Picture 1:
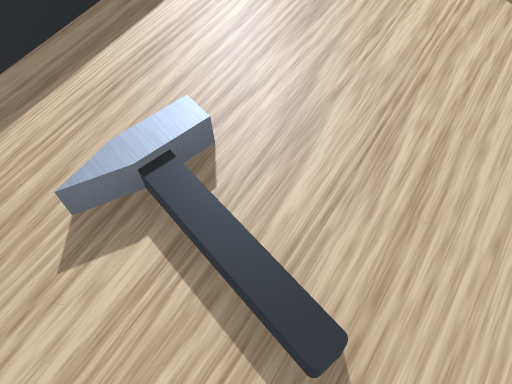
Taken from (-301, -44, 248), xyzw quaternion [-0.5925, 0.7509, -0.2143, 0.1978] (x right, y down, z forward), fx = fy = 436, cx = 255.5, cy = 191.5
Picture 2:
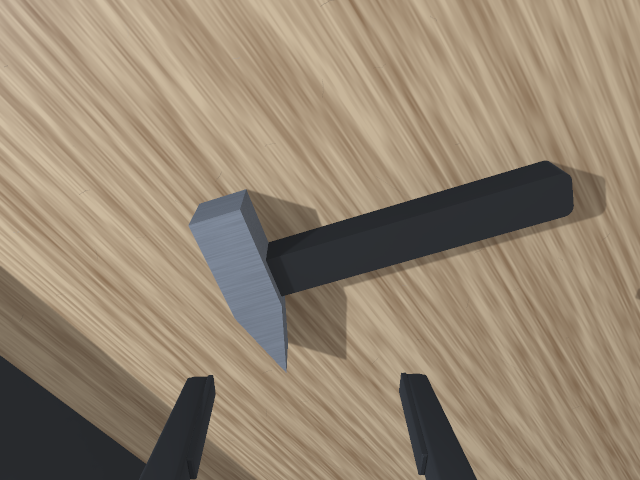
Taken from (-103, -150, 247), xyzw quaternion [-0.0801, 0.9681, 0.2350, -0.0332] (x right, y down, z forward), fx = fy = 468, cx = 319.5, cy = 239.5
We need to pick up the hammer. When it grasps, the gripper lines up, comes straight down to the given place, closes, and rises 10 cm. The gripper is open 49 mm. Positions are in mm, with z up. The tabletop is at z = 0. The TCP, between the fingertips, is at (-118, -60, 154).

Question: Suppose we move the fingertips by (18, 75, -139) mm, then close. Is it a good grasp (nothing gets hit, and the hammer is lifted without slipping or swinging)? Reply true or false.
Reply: true
